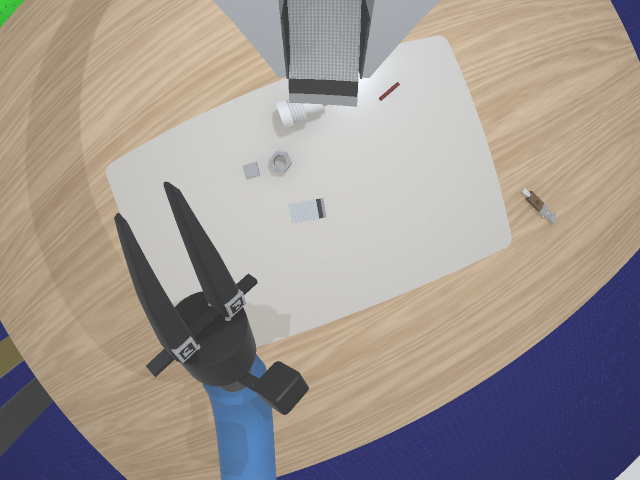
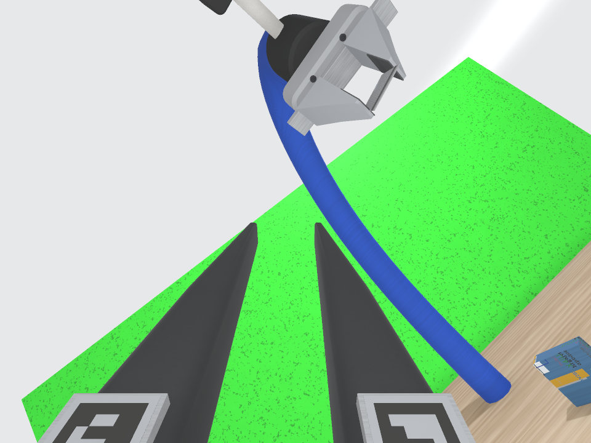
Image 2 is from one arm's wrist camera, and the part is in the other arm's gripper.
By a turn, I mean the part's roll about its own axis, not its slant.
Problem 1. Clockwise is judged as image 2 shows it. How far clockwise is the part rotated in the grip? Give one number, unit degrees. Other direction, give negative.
-12
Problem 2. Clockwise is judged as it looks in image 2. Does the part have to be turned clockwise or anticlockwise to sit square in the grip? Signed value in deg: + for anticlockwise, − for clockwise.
-12
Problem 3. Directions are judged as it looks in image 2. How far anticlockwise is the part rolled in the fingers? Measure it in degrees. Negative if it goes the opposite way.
12
